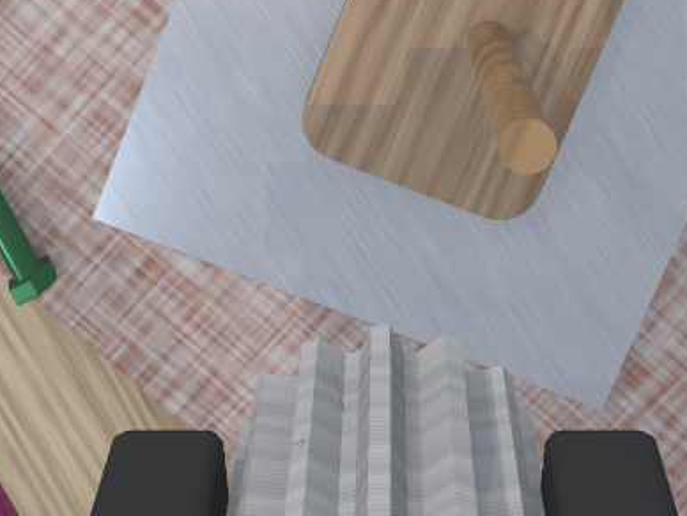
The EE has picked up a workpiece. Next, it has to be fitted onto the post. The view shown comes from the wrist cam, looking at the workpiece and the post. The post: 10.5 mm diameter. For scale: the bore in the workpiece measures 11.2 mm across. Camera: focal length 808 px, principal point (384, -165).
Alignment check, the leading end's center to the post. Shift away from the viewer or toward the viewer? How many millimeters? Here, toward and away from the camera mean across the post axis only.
13.1 mm away
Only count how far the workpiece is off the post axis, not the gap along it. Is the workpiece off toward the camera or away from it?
toward
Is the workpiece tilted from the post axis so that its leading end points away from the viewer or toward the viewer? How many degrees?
14° toward
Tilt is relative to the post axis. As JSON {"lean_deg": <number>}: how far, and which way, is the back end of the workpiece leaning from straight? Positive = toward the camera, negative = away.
{"lean_deg": -14}
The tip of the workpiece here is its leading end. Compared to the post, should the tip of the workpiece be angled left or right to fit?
Left.
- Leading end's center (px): (387, 434)
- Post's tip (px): (527, 146)
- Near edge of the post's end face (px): (522, 118)
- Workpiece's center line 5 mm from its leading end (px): (387, 495)
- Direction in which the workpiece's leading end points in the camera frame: [0.00, -0.32, 0.95]
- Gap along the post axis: 71.9 mm
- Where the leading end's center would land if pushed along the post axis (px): (385, 102)
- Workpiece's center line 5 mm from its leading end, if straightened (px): (387, 483)
